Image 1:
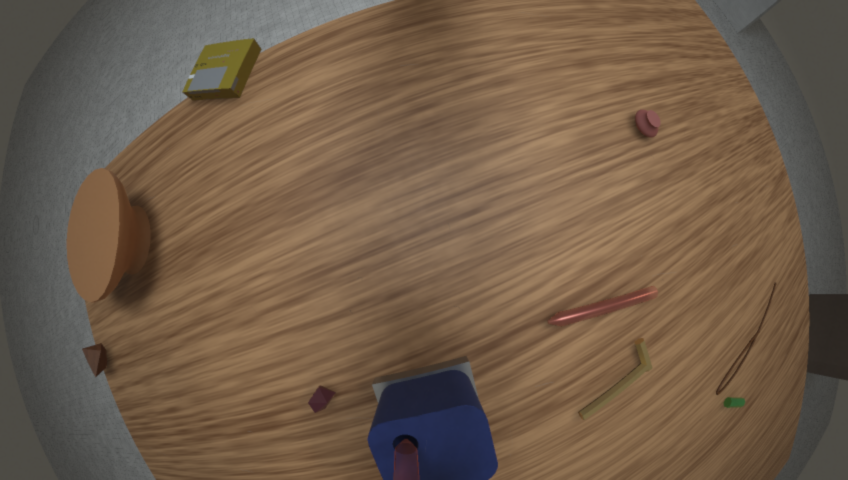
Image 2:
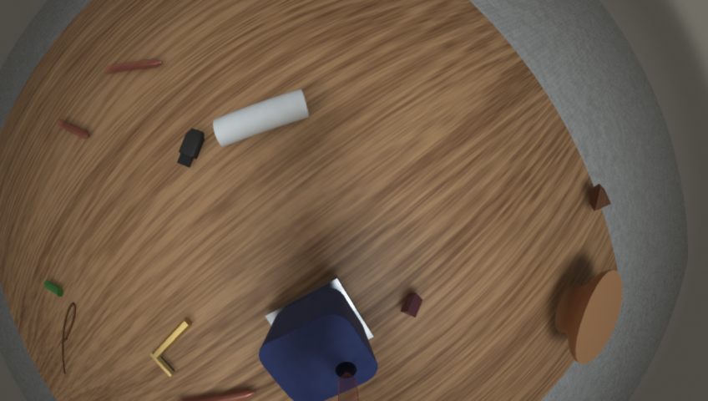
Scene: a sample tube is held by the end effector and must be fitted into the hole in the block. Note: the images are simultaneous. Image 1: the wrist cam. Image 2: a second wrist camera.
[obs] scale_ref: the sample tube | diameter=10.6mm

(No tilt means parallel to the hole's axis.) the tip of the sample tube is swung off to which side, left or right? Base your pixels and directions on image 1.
left

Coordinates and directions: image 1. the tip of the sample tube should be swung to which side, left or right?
right

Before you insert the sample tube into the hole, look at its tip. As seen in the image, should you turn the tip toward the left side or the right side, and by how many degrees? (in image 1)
The right side, 2.9 degrees

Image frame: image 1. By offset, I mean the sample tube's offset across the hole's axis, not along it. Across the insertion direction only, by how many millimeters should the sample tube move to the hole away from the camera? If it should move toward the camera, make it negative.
+3 mm

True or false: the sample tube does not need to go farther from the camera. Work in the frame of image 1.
False
